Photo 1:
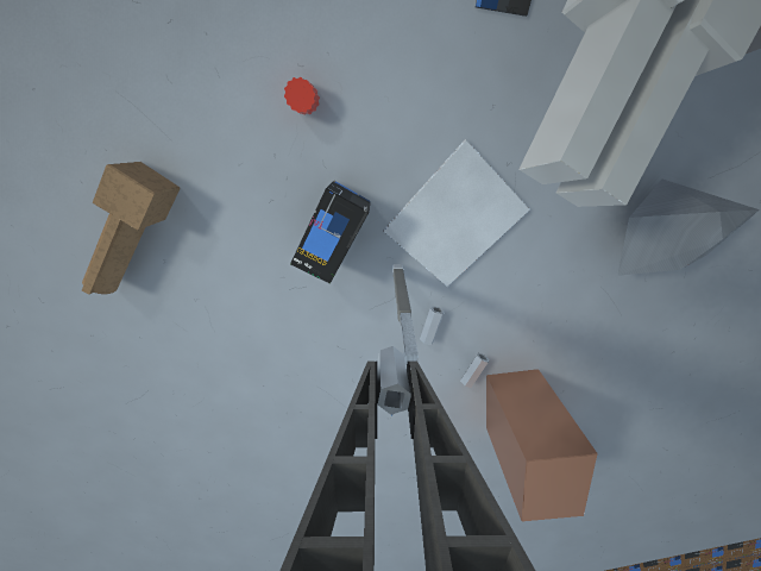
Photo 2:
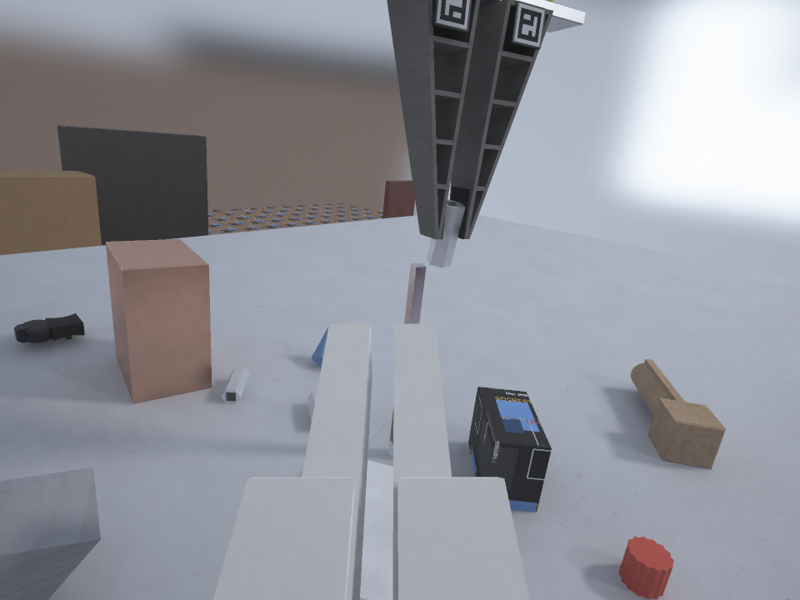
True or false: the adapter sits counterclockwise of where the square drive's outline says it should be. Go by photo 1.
False.

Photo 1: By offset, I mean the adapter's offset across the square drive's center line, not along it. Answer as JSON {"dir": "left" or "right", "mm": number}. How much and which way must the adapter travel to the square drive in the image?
{"dir": "right", "mm": 10.1}

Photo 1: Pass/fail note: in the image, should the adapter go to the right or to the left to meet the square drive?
To the right

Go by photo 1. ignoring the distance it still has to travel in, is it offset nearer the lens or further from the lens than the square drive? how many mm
nearer the lens, 3.9 mm

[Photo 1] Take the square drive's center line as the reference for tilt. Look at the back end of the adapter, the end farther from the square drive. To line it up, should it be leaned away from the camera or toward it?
Away

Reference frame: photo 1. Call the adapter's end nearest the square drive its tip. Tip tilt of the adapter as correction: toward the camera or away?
As correction, the tip should be tilted 11° toward the camera.

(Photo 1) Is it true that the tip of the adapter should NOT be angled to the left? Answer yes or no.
yes
